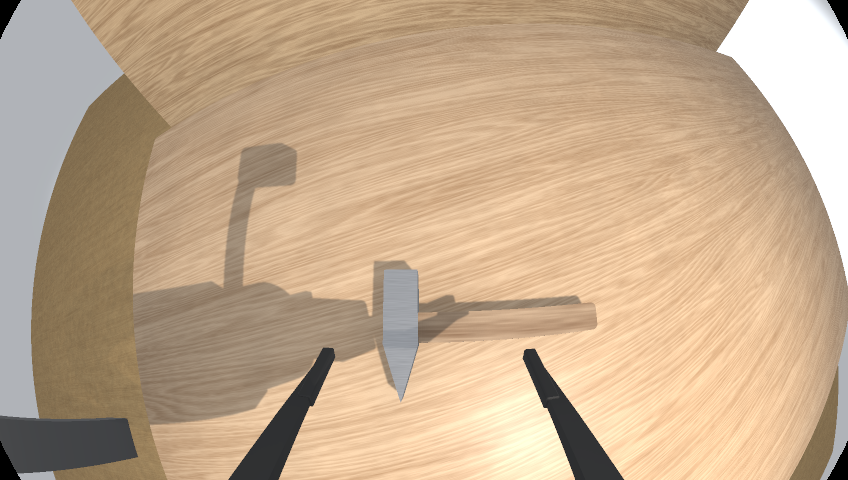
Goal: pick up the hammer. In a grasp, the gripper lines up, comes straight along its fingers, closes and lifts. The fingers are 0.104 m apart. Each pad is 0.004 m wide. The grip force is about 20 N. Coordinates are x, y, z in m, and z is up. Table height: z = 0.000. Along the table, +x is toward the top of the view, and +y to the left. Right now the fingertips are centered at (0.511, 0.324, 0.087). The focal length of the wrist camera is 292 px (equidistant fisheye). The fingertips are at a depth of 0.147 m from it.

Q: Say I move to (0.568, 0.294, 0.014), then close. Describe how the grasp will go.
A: A finger hits the hammer on the way in.

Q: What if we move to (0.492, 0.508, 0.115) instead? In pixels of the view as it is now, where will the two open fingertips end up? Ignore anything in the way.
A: (111, 335) and (193, 367)

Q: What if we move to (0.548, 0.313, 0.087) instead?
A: (355, 289) and (536, 288)

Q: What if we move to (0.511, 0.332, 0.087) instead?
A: (321, 351) and (509, 355)

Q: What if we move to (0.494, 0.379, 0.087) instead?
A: (250, 369) and (422, 388)

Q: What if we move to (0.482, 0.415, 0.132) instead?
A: (160, 378) and (329, 427)

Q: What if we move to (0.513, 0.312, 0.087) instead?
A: (355, 350) and (542, 348)

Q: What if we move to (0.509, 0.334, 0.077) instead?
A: (324, 353) and (501, 357)

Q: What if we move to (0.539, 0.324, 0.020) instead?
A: (362, 316) and (495, 316)
